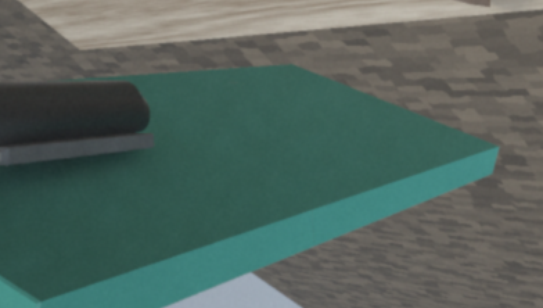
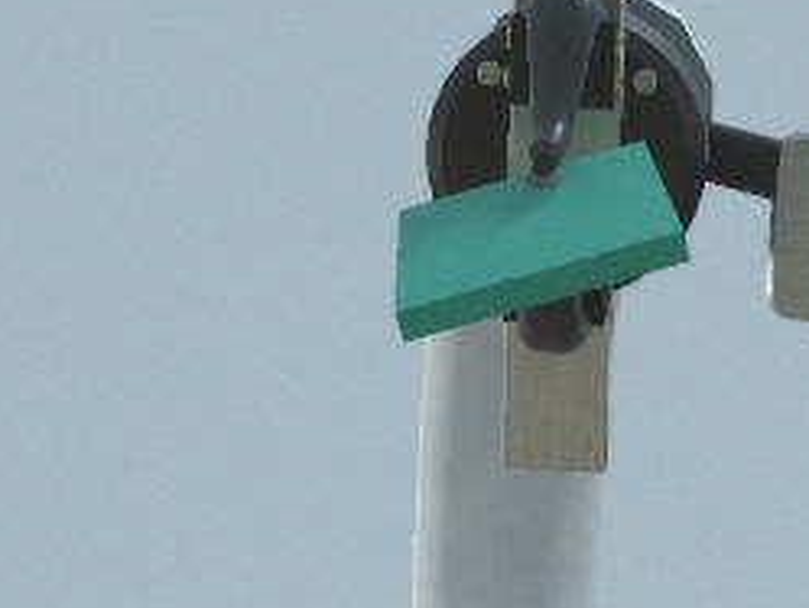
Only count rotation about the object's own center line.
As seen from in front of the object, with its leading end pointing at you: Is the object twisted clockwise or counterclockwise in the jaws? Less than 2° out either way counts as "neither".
Counterclockwise
